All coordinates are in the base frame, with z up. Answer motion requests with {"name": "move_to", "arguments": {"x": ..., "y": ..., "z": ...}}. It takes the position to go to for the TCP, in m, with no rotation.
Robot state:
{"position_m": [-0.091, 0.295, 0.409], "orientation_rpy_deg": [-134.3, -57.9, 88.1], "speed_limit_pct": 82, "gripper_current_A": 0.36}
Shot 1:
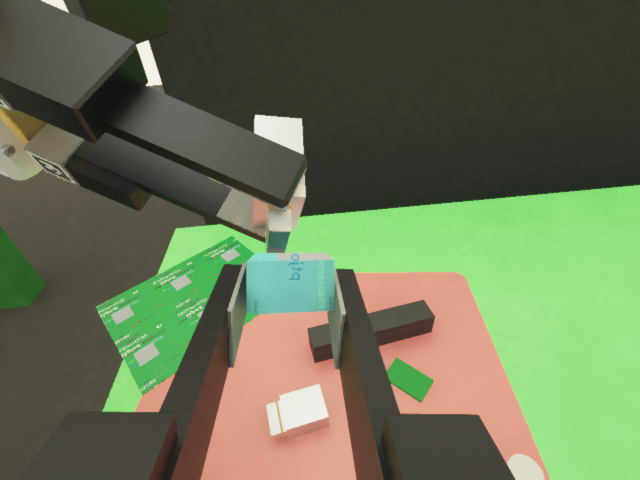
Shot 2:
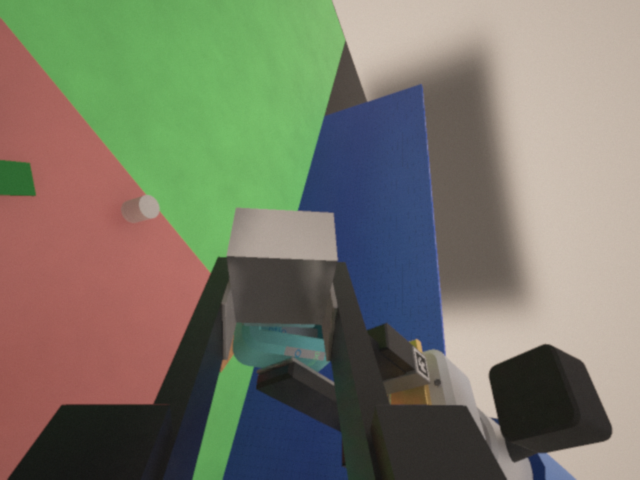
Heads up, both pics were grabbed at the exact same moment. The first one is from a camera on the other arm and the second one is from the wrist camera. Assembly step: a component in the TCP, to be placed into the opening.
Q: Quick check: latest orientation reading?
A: [-134.3, -57.9, 88.1]
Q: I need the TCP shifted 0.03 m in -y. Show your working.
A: Now at [-0.091, 0.295, 0.409]
Move by [0.000, -0.030, 0.000]
x: -0.091 + 0.000 = -0.091
y: 0.295 - 0.030 = 0.265
z: 0.409 + 0.000 = 0.409
Answer: {"name": "move_to", "arguments": {"x": -0.091, "y": 0.265, "z": 0.409}}
